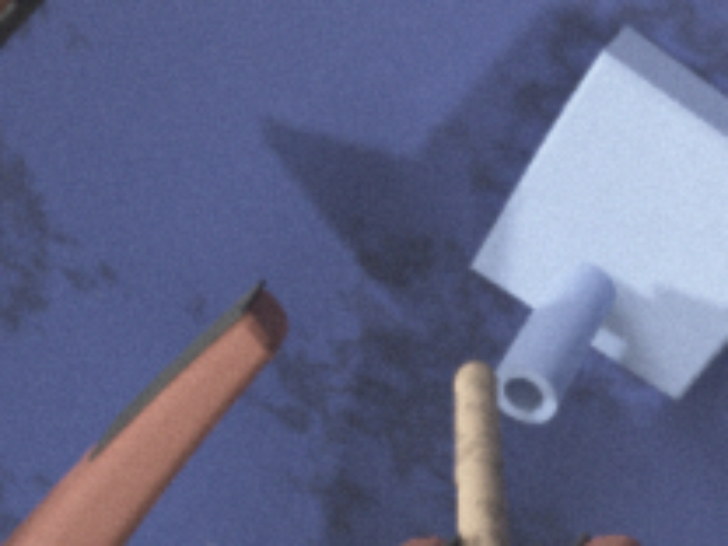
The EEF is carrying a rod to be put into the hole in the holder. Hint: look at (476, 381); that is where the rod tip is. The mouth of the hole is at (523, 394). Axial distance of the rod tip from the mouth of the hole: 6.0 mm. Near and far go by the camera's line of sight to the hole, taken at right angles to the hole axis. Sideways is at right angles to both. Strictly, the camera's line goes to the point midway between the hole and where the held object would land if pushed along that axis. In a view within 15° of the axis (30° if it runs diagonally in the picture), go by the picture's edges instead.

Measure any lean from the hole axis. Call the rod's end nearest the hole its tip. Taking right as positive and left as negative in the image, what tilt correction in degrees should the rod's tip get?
18.4°

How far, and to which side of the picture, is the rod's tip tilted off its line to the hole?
18.4° to the left

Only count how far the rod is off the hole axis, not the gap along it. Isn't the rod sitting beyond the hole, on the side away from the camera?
No

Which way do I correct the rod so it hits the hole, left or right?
right

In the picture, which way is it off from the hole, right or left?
left

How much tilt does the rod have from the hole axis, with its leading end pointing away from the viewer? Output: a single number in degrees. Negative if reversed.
20.0

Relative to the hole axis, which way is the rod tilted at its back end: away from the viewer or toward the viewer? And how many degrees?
toward, 20.0°

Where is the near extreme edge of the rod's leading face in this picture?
(484, 363)

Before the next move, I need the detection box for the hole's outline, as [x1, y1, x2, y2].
[503, 377, 544, 412]

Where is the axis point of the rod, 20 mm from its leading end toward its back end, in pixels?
(480, 473)

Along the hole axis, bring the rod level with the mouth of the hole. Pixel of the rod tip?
(494, 352)
